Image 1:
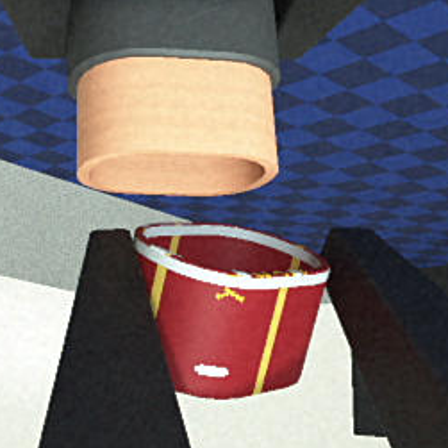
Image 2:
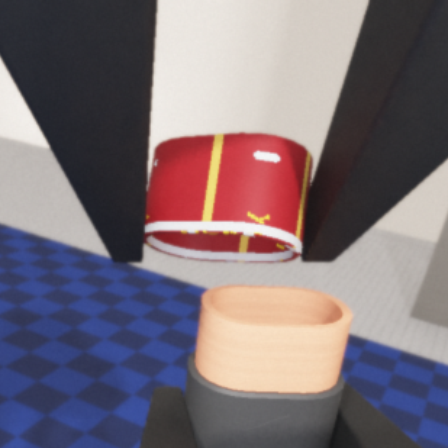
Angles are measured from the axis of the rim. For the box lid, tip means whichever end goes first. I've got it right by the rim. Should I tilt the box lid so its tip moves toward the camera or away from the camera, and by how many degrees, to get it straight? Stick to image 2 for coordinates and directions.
Tip away from the camera, 31°
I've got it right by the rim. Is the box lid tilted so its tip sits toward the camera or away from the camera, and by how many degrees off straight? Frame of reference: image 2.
Tip toward the camera, 31°
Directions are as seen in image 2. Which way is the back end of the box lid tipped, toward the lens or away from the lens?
Away from the lens
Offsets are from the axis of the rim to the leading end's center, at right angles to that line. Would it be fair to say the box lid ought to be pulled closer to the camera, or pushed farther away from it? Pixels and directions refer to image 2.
pulled
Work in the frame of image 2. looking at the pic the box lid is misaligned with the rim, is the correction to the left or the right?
to the right
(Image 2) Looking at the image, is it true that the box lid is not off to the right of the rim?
Yes
